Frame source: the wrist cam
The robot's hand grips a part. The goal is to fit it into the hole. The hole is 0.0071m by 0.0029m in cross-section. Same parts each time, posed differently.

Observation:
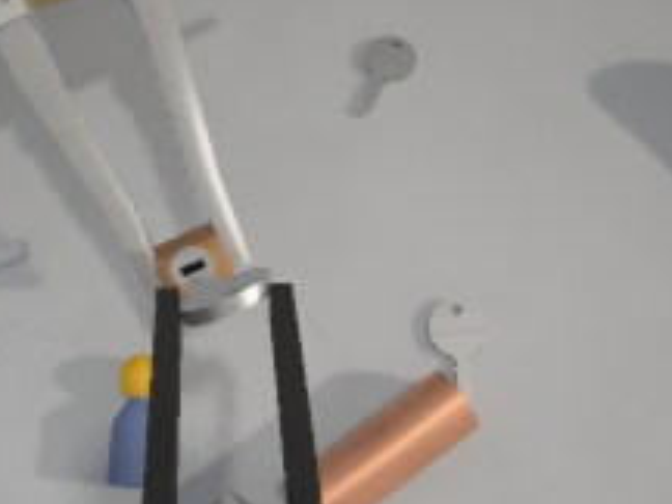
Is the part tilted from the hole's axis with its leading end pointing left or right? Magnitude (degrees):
9° left

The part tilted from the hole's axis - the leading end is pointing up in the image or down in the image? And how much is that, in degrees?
7° down

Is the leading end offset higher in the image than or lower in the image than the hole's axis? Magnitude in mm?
2 mm higher

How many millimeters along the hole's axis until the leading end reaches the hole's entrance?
Can't tell exactly when looking along the axis: probably 7 to 31 mm. A look from the side would settle it.

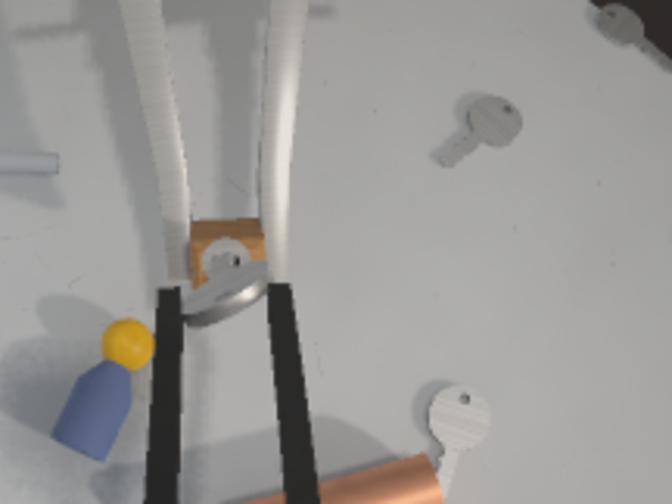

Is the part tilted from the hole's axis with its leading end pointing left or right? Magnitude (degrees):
0°

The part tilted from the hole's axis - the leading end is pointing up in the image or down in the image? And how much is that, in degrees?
0°

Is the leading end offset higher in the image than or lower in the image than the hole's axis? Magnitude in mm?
3 mm higher

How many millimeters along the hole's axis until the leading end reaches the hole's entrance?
Can't tell exactly when looking along the axis: probably 0 to 9 mm. A look from the side would settle it.

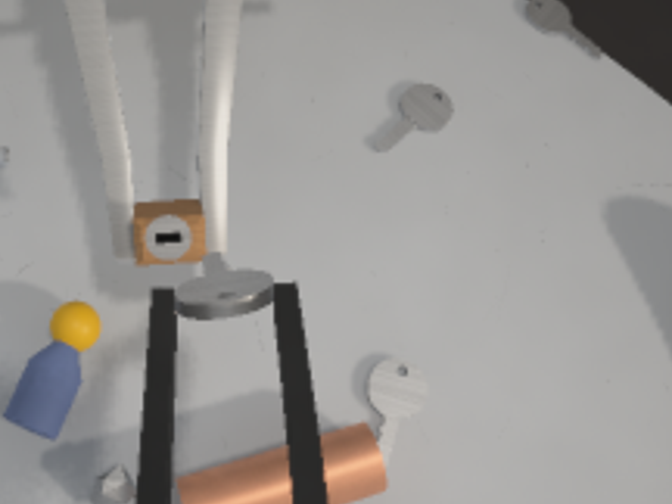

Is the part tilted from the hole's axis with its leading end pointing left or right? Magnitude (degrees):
0°

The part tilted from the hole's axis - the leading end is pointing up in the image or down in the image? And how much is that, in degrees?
1° up

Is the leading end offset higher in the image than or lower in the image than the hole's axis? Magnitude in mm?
0 mm

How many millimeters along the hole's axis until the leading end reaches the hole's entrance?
Can't tell exactly when looking along the axis: probably 0 to 23 mm. A look from the side would settle it.

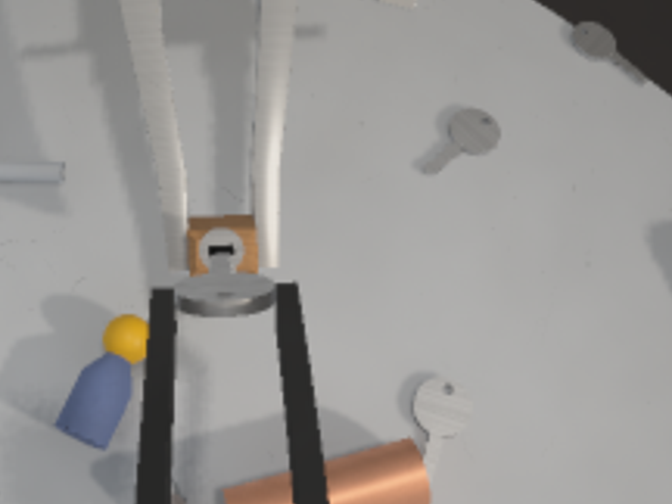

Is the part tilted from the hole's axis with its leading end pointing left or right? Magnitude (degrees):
0°

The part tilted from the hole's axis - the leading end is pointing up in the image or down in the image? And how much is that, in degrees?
3° up

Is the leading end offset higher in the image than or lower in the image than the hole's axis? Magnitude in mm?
3 mm higher

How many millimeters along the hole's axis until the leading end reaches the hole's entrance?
Can't tell exactly when looking along the axis: probably 4 to 28 mm. A look from the side would settle it.

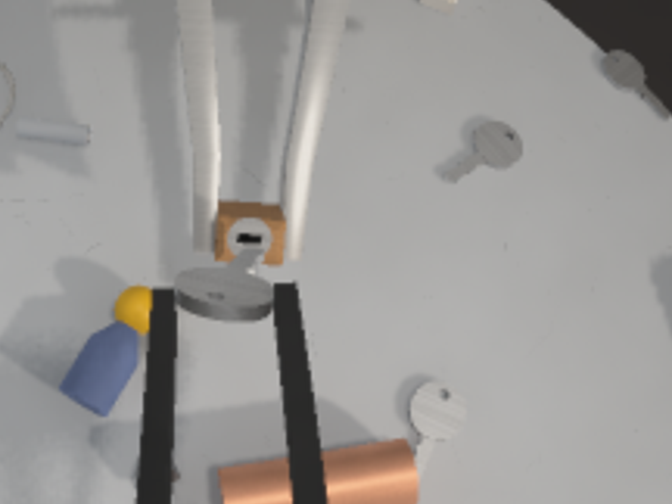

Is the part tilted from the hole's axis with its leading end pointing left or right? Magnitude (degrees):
16° right

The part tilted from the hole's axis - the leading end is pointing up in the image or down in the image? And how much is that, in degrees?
3° up

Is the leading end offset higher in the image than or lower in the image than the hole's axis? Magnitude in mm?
3 mm higher

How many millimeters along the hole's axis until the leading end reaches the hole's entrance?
Can't tell exactly when looking along the axis: probably 9 to 33 mm. A look from the side would settle it.

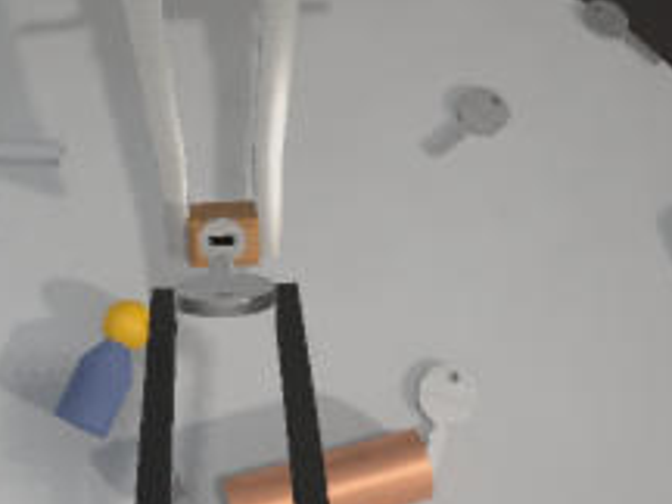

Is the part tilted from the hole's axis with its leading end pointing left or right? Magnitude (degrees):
0°

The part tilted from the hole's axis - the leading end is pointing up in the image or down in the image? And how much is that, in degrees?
0°

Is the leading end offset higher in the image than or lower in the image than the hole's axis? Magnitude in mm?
0 mm

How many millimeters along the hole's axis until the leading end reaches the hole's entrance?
Can't tell exactly when looking along the axis: probably 0 to 22 mm. A look from the side would settle it.

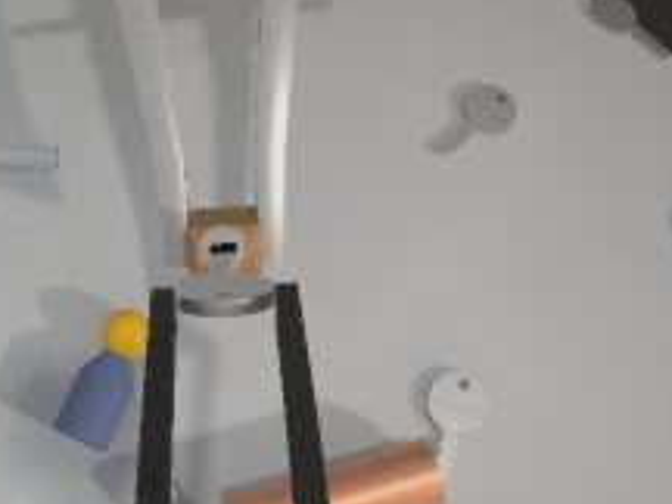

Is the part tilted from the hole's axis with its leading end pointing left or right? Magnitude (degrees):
0°

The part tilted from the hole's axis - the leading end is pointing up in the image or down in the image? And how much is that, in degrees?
0°

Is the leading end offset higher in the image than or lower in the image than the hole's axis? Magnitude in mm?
0 mm

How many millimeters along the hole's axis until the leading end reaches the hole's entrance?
Can't tell exactly when looking along the axis: probably 0 to 13 mm. A look from the side would settle it.
